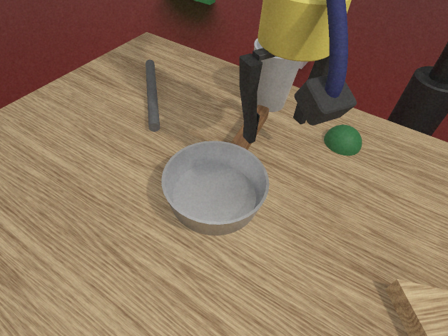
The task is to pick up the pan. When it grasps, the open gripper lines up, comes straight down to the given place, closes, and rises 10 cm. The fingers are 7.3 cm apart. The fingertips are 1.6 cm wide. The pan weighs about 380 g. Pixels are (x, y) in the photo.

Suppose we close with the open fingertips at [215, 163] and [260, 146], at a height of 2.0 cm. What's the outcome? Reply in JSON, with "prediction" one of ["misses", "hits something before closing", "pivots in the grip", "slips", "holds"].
{"prediction": "pivots in the grip"}
